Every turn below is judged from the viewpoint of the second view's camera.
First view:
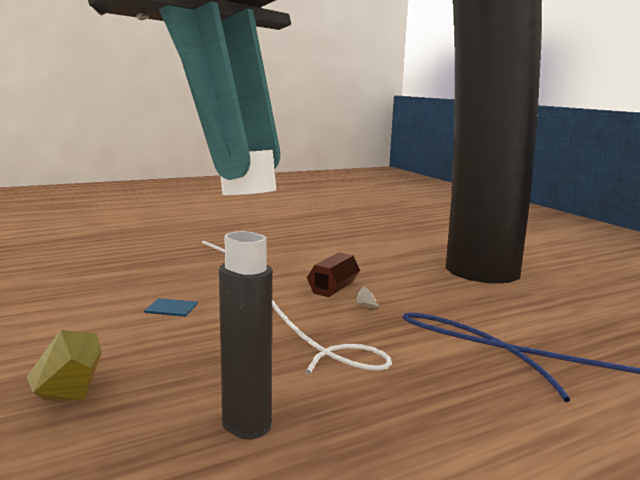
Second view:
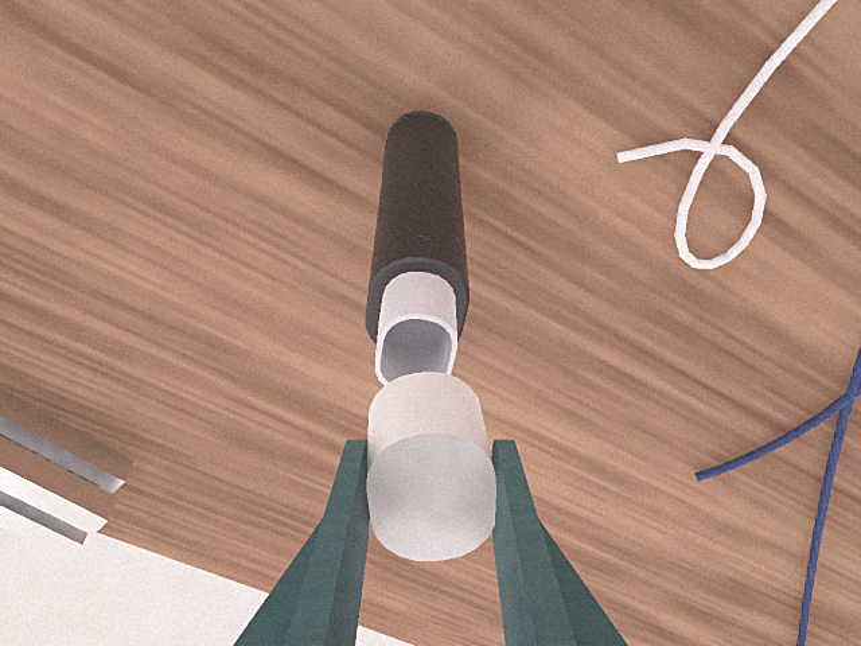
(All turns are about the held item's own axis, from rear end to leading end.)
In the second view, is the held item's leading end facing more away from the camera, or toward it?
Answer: Away
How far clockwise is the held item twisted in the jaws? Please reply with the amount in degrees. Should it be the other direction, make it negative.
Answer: -4
